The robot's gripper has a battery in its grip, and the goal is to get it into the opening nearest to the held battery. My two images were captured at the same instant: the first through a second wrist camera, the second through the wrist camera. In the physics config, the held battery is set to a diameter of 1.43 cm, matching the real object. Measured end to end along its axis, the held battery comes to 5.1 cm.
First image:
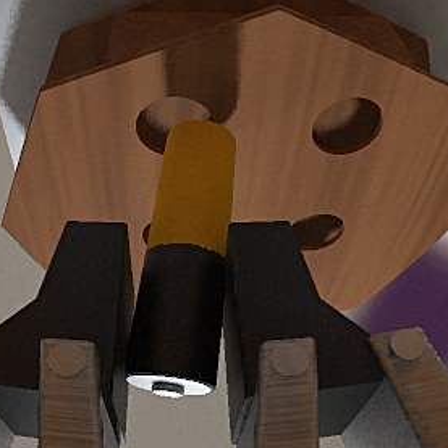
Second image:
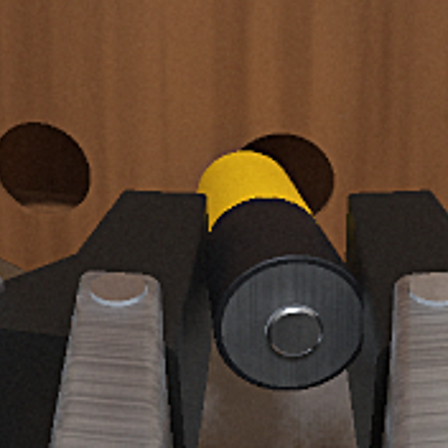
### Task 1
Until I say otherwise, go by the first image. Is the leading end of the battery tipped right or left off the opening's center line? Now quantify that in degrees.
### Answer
7 deg right

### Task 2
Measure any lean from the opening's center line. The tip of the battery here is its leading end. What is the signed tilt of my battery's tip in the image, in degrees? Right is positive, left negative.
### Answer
7°

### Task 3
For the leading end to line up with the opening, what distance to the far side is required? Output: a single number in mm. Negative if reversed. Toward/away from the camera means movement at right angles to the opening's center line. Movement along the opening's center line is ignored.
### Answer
+0.1

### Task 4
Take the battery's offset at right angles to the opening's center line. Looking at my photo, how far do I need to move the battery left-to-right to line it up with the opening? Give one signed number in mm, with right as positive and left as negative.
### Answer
-5.5 mm

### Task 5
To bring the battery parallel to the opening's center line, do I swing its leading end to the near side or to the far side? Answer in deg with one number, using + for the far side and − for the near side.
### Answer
+7

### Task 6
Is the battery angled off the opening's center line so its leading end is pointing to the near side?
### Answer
Yes
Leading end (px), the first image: (201, 142)
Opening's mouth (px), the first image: (174, 128)
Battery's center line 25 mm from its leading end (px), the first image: (187, 248)
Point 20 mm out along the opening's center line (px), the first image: (174, 198)
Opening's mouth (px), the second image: (280, 183)
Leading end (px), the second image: (244, 195)
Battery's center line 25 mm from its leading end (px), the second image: (262, 246)
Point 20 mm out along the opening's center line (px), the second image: (281, 235)
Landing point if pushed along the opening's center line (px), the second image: (245, 184)
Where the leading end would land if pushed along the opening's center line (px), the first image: (200, 127)

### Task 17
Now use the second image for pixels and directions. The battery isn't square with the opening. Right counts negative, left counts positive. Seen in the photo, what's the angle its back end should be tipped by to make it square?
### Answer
7°

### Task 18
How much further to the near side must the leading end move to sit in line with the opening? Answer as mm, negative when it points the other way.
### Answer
+0.5

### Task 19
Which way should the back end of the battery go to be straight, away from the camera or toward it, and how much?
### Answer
Away from the camera, 8 degrees.

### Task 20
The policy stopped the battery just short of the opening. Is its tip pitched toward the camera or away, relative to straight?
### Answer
Its tip is pitched away from the camera.
